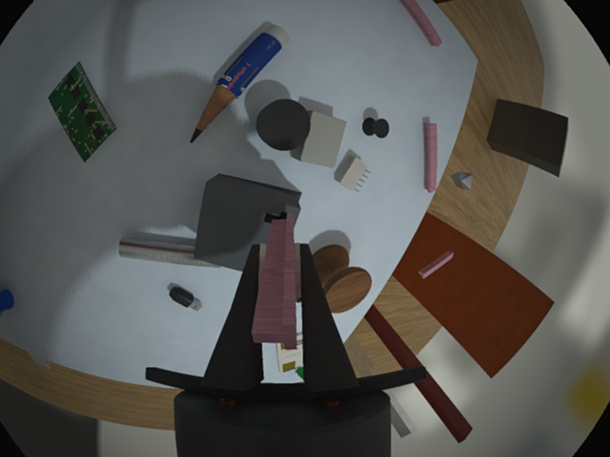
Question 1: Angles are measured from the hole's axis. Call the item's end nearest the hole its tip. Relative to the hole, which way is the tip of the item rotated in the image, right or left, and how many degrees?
Right, 4 degrees
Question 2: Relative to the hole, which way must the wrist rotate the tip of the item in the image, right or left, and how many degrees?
Left, 4 degrees
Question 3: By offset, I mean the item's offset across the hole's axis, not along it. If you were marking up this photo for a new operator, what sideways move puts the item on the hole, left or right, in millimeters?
Left, 4.8 mm
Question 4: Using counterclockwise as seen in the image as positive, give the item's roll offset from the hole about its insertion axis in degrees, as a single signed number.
20
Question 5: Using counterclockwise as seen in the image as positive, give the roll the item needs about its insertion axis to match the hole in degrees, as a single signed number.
-20
